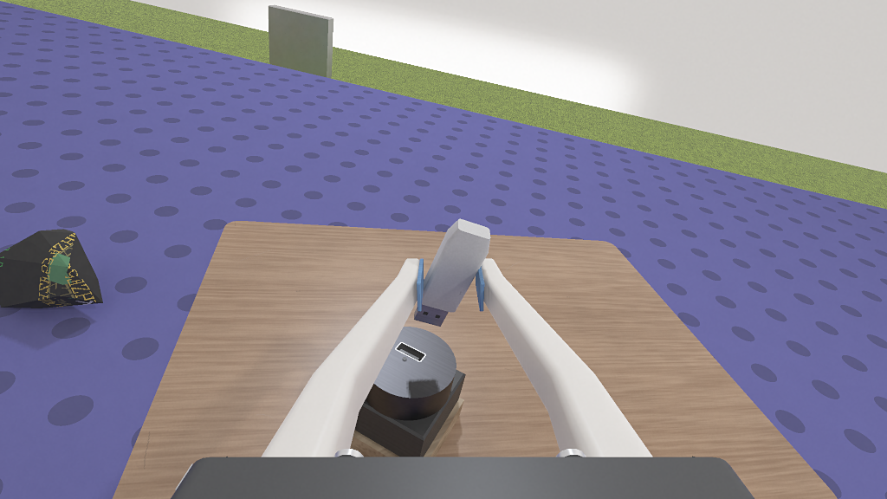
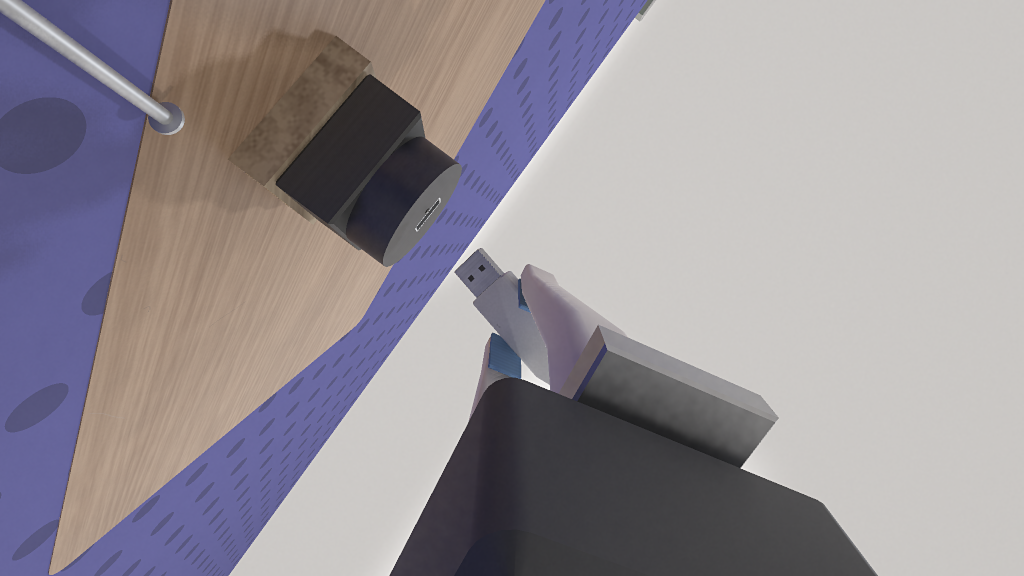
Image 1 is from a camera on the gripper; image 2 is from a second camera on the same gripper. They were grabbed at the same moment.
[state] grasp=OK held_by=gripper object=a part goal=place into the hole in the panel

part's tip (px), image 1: (427, 319)
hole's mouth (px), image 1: (410, 351)
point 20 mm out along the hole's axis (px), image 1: (416, 318)
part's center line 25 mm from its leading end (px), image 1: (448, 278)
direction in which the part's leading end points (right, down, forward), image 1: [-0.35, 0.73, 0.59]
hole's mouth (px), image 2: (428, 214)
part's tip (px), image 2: (467, 259)
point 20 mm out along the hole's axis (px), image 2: (475, 250)
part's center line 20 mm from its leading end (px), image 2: (506, 304)
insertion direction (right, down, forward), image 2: [-0.80, -0.60, 0.00]
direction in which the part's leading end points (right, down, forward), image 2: [-0.66, -0.75, 0.03]
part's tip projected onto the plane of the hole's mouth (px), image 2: (421, 225)
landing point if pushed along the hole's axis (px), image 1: (420, 352)
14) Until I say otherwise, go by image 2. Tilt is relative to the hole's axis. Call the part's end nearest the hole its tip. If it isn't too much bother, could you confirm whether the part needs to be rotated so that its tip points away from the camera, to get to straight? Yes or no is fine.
No
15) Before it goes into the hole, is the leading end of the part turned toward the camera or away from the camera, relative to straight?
away
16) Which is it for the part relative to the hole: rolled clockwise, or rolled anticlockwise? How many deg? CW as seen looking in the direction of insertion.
anticlockwise, 27°
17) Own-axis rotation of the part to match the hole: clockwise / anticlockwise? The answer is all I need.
clockwise
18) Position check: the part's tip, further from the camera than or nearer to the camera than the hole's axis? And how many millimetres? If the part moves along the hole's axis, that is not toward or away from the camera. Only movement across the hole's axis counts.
further, 1.9 mm
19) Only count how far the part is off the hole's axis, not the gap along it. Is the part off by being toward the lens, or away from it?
Away from the lens, 1.9 mm.
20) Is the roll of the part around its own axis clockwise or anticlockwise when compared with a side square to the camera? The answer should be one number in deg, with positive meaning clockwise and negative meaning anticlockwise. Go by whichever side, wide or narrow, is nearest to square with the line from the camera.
-21
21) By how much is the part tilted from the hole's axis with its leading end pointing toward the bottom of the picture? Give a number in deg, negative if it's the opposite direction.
-12
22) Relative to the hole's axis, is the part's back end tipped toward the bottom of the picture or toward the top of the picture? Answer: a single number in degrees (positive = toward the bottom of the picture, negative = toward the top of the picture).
12
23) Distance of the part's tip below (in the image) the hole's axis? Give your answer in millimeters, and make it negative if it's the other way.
4.1
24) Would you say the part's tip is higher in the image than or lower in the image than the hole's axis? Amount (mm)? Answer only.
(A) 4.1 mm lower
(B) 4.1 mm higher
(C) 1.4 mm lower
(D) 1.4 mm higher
A
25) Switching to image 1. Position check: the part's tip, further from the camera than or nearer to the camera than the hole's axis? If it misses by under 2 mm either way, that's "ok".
ok
